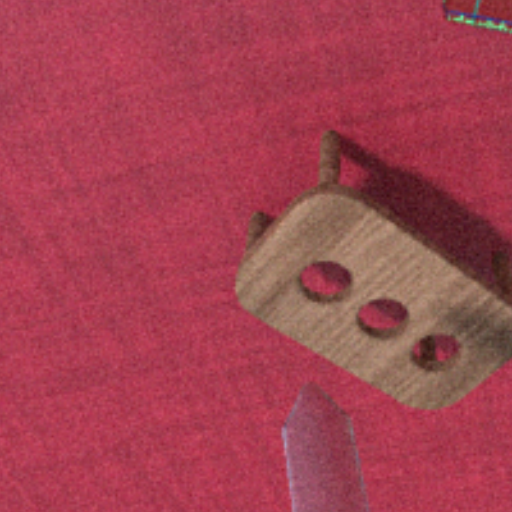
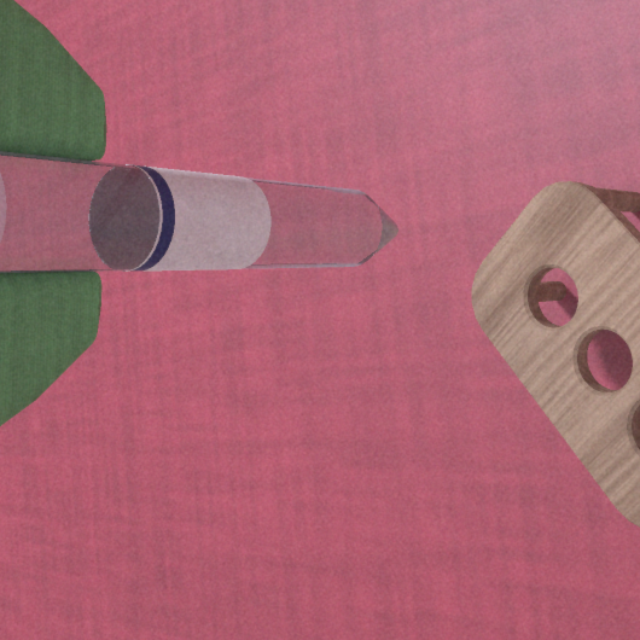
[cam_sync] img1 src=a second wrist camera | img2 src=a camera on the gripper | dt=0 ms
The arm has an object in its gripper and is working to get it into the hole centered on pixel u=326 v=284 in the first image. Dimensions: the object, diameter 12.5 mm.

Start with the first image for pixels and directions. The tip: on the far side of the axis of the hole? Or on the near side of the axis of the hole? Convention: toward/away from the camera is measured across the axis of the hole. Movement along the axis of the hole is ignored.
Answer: near side
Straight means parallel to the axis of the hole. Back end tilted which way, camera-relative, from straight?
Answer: Toward the camera.
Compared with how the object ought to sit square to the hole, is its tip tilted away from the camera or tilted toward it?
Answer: Away from the camera
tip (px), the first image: [310, 388]
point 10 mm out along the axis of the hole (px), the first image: [324, 311]
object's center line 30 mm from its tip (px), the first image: [331, 510]
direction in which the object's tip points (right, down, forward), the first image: [-0.15, -0.71, 0.69]
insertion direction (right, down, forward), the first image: [0.00, -0.73, 0.68]
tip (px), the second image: [390, 229]
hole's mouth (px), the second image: [550, 297]
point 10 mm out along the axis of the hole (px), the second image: [523, 299]
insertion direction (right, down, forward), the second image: [0.63, 0.02, 0.77]
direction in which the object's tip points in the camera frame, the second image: [0.51, 0.03, 0.86]
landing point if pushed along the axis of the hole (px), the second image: [550, 233]
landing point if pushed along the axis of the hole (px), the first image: [319, 237]
